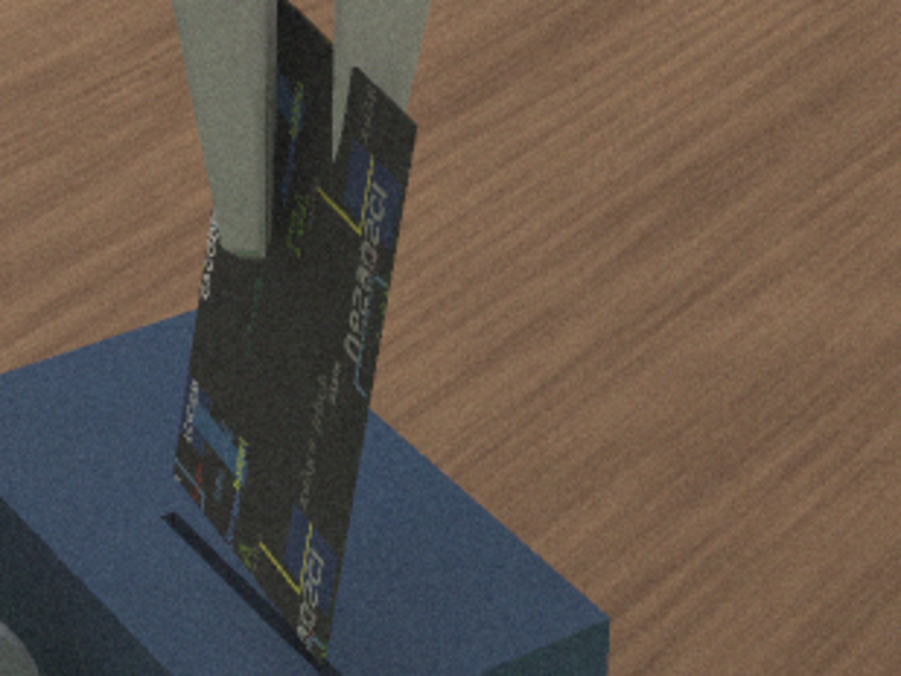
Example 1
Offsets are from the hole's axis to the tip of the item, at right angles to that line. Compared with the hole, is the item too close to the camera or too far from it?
Too close

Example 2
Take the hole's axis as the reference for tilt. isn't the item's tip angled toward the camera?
yes

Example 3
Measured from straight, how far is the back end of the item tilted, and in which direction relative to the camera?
4.6°, away from the camera

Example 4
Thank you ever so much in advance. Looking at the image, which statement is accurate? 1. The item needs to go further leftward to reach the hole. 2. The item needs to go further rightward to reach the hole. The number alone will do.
2

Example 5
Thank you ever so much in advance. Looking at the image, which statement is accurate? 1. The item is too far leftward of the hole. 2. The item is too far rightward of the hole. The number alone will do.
1

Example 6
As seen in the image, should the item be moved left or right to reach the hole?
Right

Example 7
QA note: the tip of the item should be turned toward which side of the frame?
Right

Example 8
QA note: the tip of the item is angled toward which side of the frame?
Left

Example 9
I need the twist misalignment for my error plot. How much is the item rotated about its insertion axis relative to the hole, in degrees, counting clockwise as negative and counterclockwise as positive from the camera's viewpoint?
-7.0°

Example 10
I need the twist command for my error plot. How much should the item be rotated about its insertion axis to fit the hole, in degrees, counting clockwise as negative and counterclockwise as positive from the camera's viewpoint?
7.0°

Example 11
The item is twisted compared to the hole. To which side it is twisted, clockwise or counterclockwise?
Clockwise

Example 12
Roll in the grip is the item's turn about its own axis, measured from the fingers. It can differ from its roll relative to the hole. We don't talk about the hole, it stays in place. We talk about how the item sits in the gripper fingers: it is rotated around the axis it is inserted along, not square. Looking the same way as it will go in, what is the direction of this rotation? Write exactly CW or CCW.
CCW

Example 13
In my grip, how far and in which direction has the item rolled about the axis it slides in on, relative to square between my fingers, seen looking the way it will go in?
29.1° counterclockwise
